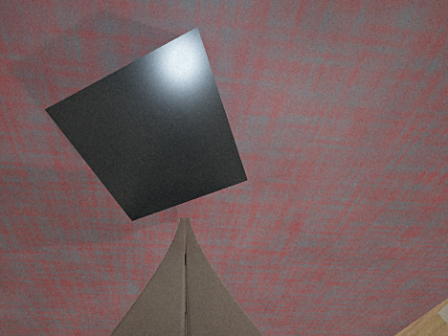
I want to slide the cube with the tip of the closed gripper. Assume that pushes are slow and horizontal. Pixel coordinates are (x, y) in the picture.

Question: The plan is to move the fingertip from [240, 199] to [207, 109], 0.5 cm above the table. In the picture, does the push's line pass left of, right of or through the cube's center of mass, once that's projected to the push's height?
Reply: Right of it

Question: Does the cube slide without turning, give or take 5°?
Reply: No.
